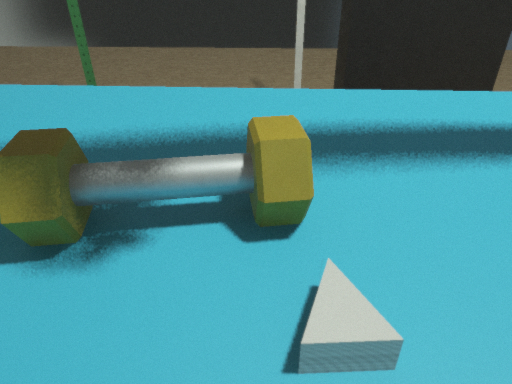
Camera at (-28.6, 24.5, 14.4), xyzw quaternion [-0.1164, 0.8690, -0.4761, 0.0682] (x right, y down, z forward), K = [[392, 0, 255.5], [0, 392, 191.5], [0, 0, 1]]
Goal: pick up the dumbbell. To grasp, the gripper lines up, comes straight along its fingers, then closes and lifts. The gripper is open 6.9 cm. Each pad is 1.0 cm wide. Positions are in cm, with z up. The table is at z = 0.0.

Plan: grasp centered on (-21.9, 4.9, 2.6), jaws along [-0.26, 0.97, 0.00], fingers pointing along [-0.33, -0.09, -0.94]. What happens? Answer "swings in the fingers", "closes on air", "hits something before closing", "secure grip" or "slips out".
swings in the fingers
